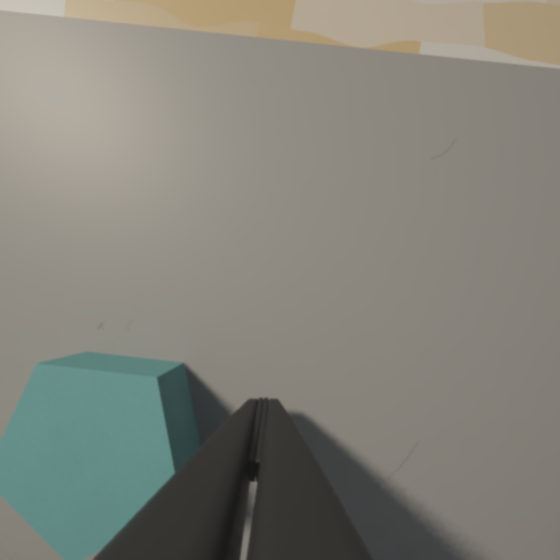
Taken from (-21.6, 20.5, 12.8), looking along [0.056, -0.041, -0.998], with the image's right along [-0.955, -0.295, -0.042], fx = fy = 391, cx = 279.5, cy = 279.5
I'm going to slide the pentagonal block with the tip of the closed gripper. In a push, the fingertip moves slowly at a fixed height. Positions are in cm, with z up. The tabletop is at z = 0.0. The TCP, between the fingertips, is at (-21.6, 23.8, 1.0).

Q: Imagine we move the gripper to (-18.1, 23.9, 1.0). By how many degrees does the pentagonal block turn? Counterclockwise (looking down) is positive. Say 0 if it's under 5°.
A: 23

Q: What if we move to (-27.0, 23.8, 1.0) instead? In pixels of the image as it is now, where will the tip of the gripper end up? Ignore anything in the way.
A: (440, 463)

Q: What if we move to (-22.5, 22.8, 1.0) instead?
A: (303, 382)
